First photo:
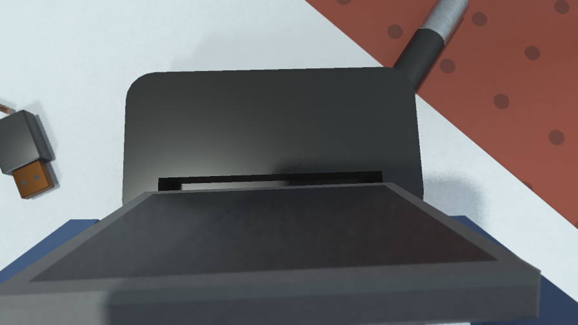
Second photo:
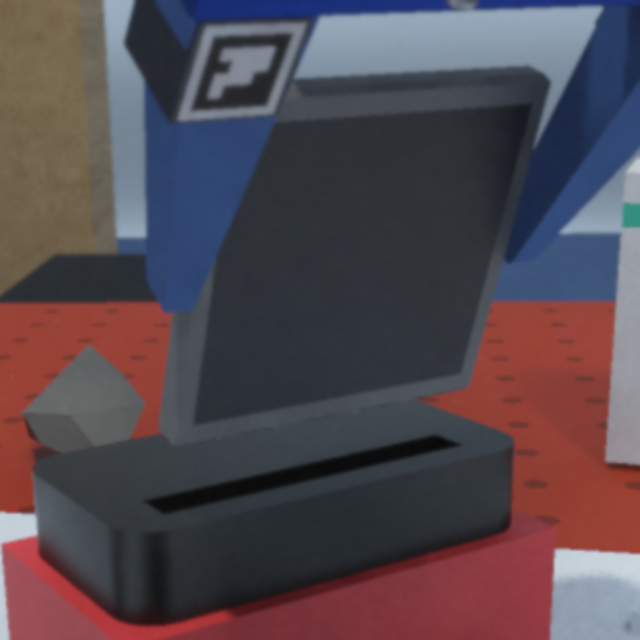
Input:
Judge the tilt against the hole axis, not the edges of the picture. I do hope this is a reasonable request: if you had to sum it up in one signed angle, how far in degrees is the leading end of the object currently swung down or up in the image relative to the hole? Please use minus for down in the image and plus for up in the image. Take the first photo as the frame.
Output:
+17°
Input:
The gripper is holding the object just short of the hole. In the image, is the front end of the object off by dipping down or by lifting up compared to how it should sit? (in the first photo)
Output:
up
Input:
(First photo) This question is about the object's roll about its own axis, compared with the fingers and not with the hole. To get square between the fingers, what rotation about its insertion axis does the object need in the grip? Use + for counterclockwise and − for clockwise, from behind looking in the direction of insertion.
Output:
-2°
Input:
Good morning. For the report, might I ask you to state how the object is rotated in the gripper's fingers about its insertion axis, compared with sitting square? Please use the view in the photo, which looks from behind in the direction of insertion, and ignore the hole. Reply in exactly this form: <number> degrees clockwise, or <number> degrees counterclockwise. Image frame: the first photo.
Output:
2 degrees counterclockwise
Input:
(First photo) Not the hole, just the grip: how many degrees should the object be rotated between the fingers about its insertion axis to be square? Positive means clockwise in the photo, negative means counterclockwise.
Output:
2°
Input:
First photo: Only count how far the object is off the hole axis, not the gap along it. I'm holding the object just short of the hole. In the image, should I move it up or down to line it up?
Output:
up
